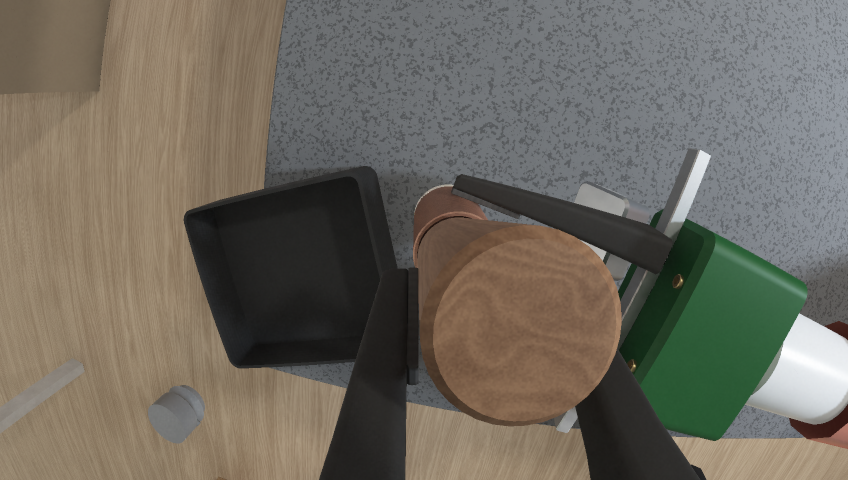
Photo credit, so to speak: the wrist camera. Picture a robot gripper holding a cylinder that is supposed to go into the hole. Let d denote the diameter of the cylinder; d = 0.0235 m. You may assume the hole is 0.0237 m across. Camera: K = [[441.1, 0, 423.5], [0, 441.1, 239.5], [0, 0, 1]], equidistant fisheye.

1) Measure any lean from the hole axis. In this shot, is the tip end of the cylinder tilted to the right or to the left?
It's tilted to the left.
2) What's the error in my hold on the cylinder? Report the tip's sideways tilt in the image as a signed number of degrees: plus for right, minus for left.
-4°
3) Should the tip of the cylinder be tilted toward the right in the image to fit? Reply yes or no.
yes
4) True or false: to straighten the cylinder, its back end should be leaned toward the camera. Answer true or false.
false
